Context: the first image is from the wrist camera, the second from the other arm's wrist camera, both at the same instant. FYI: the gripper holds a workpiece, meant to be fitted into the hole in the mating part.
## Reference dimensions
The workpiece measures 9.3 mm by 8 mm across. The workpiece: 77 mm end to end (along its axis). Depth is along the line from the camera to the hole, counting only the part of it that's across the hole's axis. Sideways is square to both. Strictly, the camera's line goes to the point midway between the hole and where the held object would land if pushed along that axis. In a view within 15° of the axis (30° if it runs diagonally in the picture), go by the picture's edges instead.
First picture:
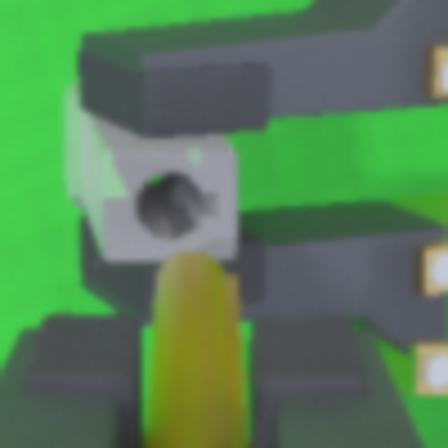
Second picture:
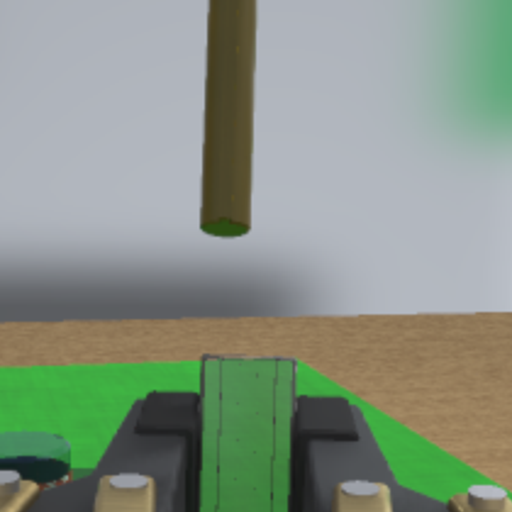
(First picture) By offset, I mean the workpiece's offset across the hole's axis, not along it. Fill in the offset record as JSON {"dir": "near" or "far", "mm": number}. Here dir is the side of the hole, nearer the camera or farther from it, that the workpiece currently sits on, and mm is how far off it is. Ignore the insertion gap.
{"dir": "far", "mm": 3.9}
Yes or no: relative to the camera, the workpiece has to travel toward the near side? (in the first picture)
Yes
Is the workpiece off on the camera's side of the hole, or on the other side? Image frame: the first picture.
the other side
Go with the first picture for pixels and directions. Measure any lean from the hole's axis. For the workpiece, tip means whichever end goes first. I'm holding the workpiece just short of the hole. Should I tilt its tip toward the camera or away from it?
Toward the camera.
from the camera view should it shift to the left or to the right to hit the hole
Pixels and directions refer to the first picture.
to the right
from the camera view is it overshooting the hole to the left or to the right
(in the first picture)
to the left
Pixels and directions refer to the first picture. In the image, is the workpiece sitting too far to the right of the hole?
No
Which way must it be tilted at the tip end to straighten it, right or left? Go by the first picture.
left
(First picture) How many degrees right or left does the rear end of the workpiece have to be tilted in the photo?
7° right.
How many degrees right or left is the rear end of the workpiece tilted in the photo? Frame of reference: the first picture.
7° left.
